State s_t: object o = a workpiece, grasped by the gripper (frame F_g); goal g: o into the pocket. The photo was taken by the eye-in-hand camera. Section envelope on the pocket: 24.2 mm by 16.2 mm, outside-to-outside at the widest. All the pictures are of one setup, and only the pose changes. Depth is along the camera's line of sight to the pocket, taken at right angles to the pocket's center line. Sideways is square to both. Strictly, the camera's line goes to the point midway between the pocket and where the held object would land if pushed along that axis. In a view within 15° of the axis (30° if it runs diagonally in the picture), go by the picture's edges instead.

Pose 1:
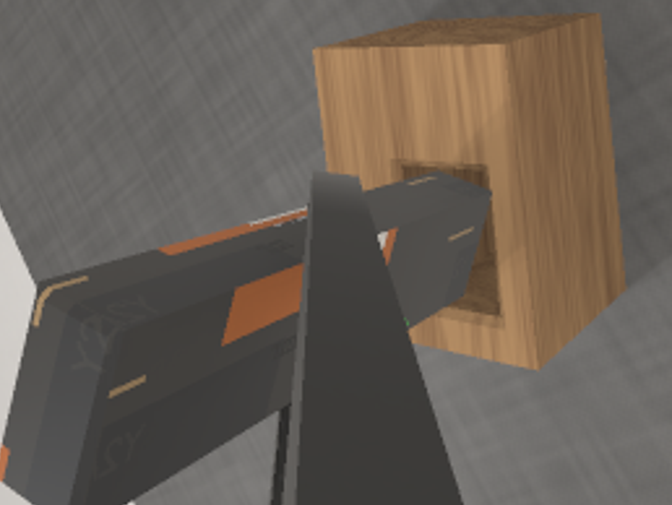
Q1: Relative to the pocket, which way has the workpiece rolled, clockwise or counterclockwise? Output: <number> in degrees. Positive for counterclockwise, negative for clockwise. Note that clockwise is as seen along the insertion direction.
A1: -18
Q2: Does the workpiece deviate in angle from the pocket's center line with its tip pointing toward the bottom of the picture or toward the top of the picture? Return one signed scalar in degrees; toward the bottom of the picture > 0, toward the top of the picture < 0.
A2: 3
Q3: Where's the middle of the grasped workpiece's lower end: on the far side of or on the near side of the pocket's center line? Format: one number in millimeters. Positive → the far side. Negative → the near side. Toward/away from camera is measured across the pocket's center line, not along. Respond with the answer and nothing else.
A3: -4.3
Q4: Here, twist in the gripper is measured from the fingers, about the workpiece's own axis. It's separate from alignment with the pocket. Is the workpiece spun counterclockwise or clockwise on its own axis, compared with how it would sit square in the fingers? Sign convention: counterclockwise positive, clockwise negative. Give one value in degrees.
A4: -1

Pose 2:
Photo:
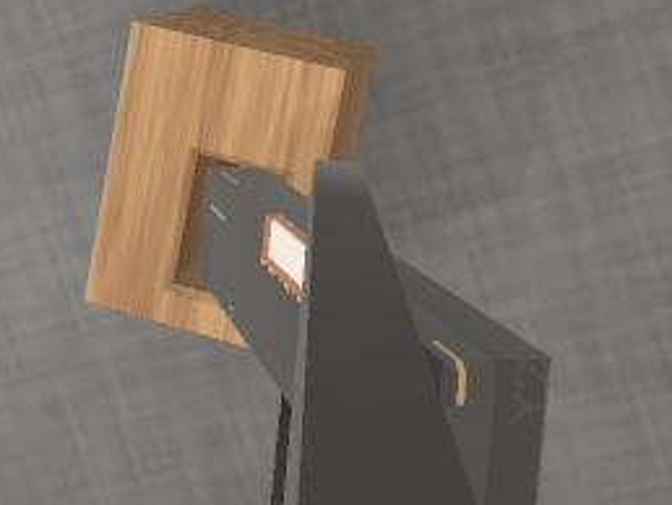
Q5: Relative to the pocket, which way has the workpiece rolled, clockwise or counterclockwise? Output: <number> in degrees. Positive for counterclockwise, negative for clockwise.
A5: 6
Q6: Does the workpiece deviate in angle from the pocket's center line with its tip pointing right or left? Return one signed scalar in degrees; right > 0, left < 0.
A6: -30
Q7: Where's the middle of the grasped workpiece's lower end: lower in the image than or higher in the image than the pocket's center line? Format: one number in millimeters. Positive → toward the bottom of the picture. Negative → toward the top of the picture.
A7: -5.1
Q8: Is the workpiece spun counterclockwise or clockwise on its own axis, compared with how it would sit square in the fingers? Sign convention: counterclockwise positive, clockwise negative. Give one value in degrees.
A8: -2

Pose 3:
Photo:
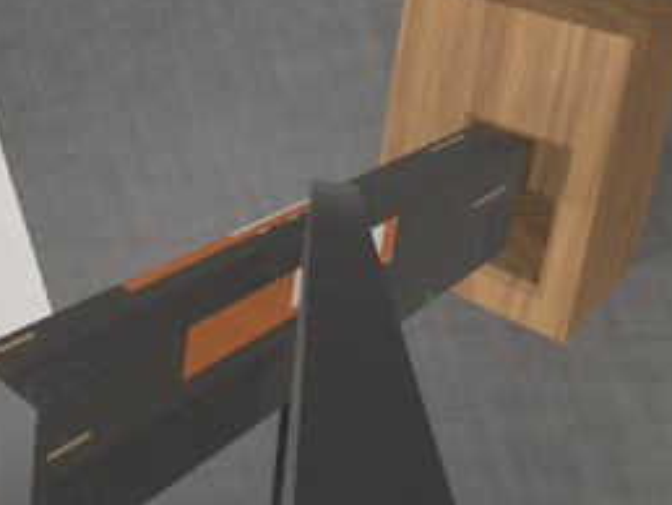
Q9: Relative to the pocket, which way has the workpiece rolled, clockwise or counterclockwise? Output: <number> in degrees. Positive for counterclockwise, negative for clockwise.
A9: 0
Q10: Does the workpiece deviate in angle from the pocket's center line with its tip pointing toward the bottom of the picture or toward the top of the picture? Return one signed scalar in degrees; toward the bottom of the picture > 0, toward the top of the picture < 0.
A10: 3
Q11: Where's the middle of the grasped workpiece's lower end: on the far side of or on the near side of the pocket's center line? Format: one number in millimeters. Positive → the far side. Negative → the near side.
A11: -4.7
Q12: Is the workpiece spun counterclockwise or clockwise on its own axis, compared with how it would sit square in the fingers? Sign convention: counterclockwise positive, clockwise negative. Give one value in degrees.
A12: 0

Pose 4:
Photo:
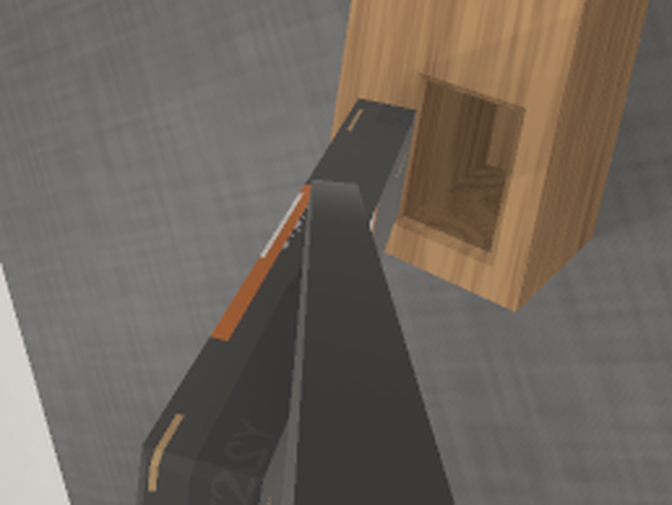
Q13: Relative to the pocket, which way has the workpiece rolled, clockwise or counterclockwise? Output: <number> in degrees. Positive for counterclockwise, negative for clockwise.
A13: 0
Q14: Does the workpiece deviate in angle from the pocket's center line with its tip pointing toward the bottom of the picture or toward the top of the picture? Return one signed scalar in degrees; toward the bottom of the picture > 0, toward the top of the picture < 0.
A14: -15
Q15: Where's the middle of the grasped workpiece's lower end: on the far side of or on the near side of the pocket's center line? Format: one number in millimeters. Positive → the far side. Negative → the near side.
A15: 8.9
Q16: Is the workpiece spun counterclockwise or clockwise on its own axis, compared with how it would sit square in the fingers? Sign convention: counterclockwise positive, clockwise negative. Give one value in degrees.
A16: 0
